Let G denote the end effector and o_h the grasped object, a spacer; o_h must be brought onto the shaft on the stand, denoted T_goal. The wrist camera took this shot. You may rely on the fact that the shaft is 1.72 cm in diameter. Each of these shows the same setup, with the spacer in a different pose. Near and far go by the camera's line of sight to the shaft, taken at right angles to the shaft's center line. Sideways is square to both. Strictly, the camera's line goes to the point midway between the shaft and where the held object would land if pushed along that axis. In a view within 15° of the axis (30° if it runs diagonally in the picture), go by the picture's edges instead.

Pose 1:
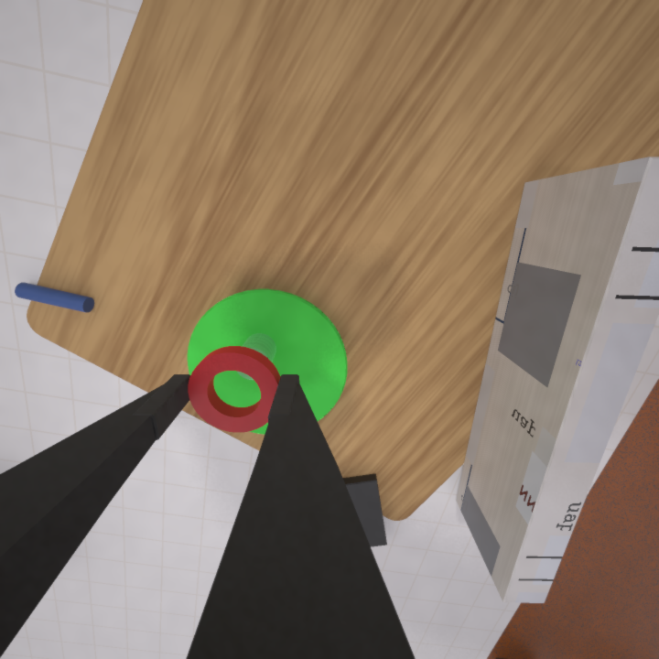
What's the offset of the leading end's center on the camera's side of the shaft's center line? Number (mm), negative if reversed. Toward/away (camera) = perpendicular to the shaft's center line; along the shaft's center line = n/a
1.2

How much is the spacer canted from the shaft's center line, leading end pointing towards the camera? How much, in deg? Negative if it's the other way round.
0.1

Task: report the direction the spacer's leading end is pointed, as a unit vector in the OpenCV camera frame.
[0.00, -0.33, 0.94]

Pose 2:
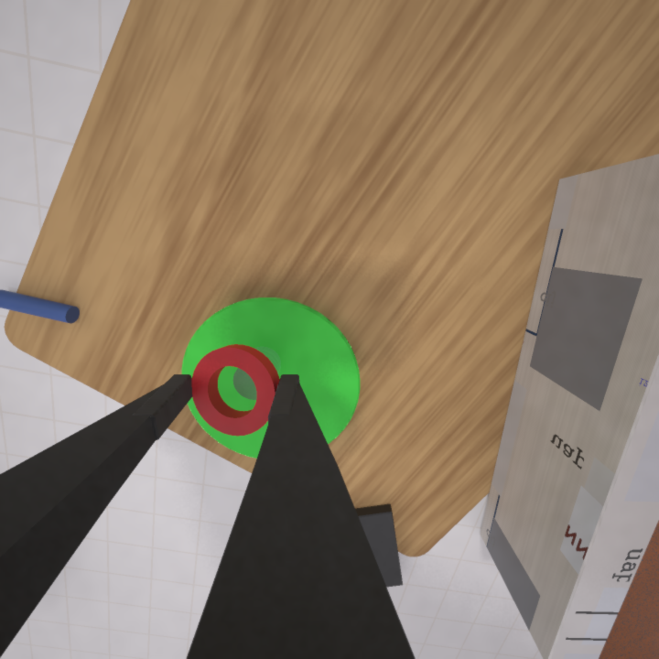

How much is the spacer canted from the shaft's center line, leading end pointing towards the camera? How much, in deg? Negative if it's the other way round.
-1.8

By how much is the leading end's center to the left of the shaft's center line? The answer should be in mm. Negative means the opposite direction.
3.6

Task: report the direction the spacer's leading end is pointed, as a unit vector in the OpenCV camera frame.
[0.20, -0.13, 0.97]

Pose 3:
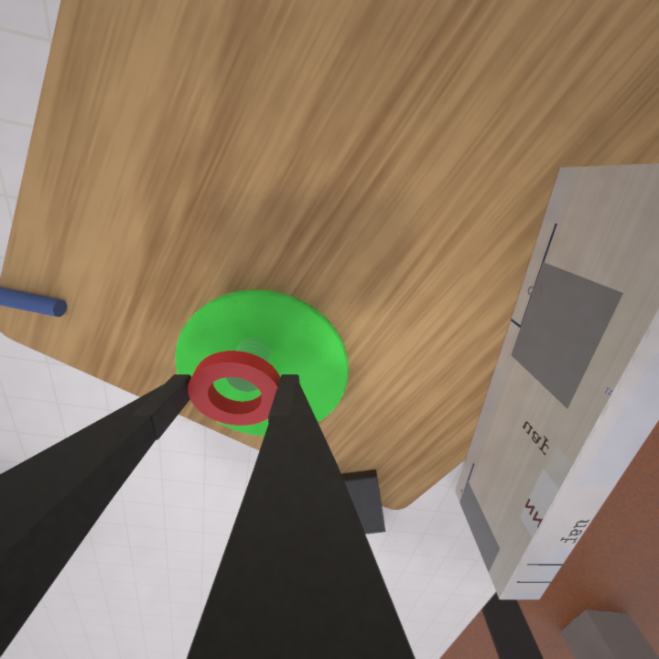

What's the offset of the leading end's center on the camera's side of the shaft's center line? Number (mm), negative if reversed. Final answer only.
2.4

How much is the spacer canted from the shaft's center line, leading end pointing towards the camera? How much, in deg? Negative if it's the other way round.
7.4

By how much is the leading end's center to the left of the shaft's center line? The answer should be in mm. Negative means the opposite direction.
1.1

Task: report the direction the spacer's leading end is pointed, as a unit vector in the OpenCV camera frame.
[-0.03, -0.57, 0.82]

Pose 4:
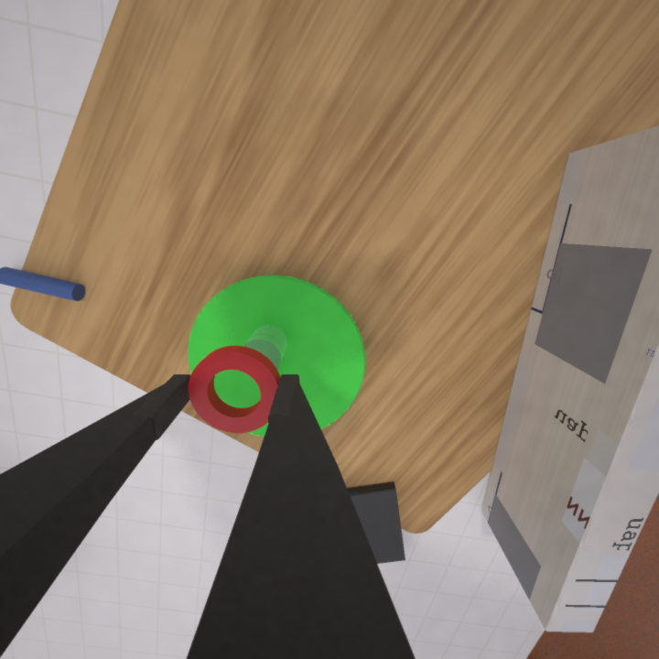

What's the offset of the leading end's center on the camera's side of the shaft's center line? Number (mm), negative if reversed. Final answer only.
-11.3

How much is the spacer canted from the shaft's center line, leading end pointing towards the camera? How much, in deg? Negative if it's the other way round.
-0.4

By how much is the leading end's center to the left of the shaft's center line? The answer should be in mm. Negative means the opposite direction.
2.1

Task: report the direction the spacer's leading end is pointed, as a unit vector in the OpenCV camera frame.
[0.02, -0.30, 0.95]

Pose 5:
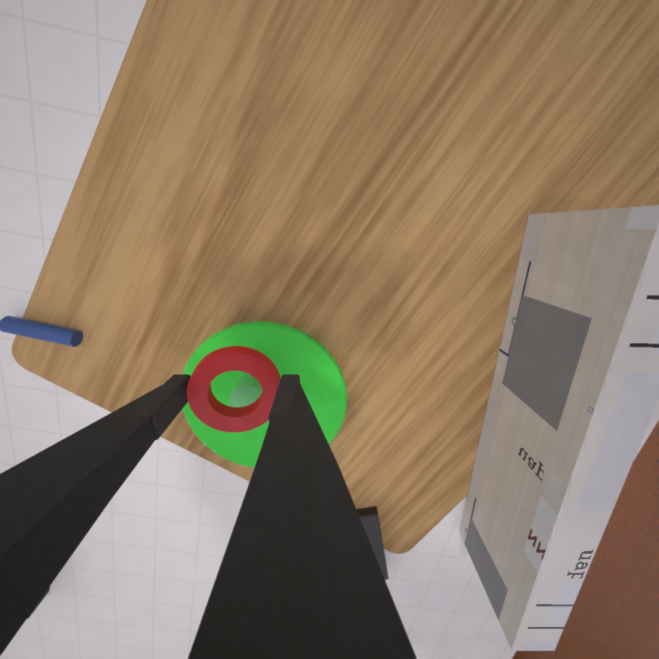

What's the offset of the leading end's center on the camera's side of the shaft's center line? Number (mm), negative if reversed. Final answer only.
13.0

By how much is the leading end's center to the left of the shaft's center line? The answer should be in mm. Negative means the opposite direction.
7.0

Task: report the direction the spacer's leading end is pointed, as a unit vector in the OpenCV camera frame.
[-0.16, -0.34, 0.93]

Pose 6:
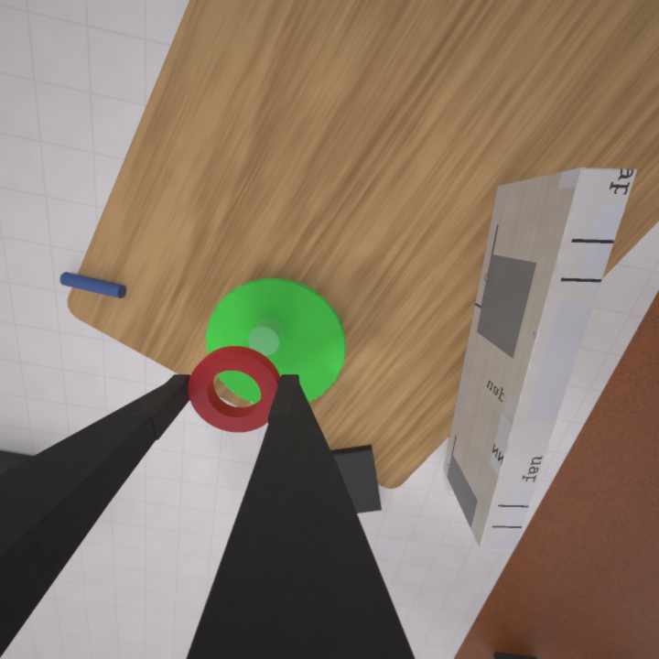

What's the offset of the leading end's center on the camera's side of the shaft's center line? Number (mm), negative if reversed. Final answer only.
0.0

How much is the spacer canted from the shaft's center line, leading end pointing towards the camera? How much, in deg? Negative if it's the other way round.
0.0

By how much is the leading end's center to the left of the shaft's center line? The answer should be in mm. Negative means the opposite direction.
0.0

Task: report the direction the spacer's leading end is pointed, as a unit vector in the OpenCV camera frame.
[0.00, -0.33, 0.94]

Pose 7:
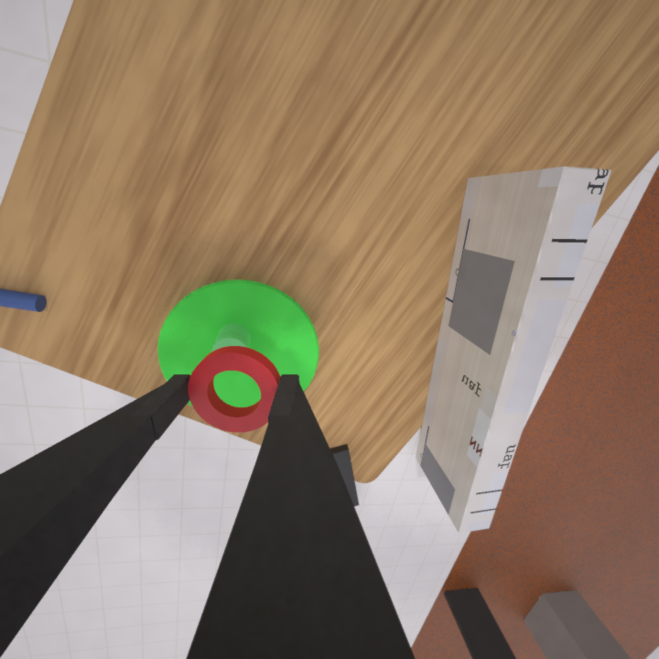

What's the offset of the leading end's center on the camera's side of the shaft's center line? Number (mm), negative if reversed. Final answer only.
2.2

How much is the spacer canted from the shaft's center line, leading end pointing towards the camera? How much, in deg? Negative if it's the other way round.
-0.4

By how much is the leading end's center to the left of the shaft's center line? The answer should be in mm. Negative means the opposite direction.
-6.7

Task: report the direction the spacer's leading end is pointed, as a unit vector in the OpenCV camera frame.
[0.00, -0.33, 0.94]
